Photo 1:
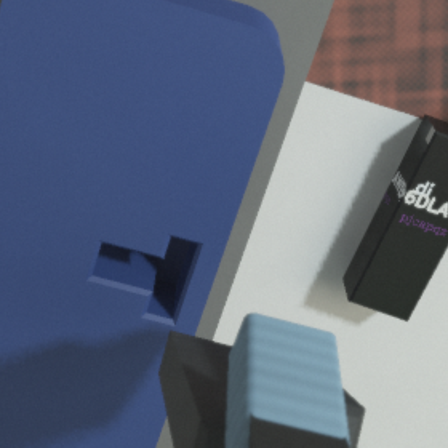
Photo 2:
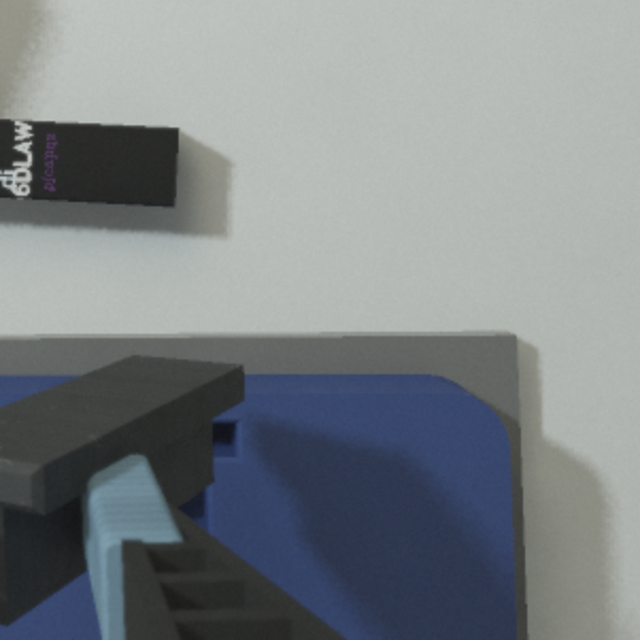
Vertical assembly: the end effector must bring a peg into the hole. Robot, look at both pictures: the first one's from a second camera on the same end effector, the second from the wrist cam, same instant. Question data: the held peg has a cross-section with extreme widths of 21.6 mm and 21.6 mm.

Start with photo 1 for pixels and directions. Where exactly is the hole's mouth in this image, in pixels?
[140, 273]

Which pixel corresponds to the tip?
[212, 362]

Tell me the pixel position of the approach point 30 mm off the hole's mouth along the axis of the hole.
[126, 352]

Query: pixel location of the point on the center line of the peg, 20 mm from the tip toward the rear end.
[224, 384]

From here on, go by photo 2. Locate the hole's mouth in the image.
[183, 478]

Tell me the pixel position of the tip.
[191, 417]

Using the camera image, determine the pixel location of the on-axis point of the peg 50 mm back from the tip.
[51, 494]

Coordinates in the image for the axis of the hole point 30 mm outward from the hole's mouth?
[193, 528]

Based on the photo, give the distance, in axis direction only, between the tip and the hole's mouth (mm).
25.4 mm

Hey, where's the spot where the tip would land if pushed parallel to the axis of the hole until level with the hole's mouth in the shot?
[184, 387]

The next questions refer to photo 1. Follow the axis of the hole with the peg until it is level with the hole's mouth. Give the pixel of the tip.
[214, 294]

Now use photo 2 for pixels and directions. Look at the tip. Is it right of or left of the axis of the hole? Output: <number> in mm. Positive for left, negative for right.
-0.1

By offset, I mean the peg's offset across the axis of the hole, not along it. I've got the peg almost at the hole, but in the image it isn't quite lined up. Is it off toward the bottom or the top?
top

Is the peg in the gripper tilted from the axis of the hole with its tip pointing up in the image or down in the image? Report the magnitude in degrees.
Up, 1 degree

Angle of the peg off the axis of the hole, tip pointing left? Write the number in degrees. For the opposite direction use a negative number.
-27

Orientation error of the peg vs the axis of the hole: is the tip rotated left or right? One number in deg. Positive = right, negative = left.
27

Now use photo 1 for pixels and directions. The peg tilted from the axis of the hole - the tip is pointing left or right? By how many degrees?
Left, 5 degrees

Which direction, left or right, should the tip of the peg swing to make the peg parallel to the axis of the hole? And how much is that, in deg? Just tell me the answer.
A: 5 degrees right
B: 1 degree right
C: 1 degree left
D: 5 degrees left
A
